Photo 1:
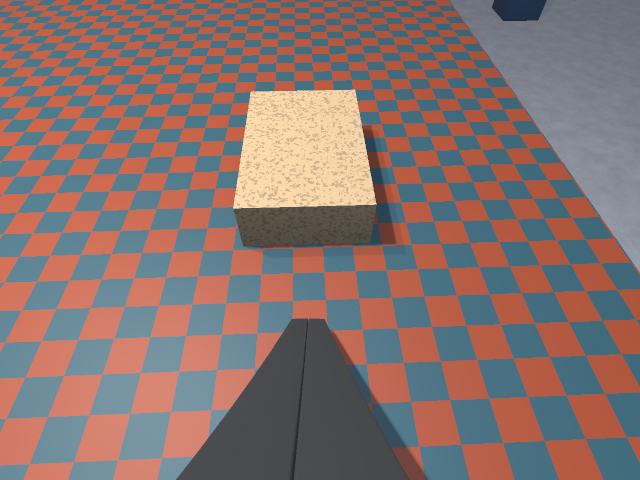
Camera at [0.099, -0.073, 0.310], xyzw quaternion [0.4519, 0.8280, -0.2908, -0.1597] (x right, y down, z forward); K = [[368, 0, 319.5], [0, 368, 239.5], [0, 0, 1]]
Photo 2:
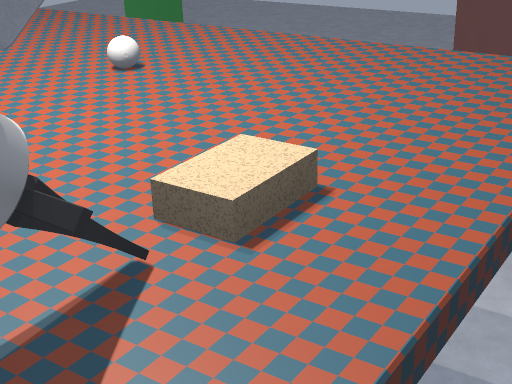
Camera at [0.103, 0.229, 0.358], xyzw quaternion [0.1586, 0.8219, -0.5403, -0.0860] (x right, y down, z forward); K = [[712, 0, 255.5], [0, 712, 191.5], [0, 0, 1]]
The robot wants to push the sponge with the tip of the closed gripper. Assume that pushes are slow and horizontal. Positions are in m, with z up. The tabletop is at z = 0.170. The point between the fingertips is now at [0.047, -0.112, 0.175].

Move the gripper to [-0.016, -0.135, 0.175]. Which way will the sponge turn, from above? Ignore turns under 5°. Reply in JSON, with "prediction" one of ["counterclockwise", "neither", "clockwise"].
{"prediction": "counterclockwise"}
